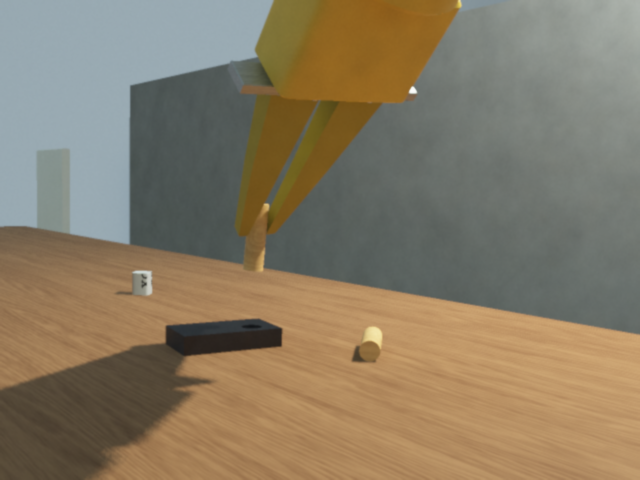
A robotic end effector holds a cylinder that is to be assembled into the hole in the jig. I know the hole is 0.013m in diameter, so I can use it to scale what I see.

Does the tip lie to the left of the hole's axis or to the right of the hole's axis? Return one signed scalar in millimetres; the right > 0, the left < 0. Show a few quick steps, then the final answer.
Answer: Tip at x=252, y=269, hole at x=251, y=326
Gap along the axis ≈ 36.4 mm
Pushed straight in, it lands at x=251, y=326
Its miss has a component of 0.2 px to the right
Scale that way ≈ 1.57 px/mm
Offset = 0.2 / 1.57 = 0.1 mm
Answer: 0.1
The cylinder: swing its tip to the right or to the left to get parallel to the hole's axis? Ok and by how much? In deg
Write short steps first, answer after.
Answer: Tip at x=252, y=269
30 mm back along its center line: x=257, y=223
If it were straight, that would be at x=253, y=222
The difference has a component of 3.6 px to the right
At about 1.59 px/mm, that's 3.6 / 1.59 = 2.3 mm
Its tail end leans asin(2.3 / 30) = 4° that way, so its tip points to the left
Answer: 4 deg right
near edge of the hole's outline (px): x=251, y=328
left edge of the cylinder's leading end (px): x=242, y=269
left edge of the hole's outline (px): x=241, y=326
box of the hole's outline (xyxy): [241, 324, 261, 328]
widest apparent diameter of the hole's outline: 20 px
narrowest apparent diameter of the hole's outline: 4 px
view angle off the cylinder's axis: 82 deg
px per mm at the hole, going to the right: 1.6
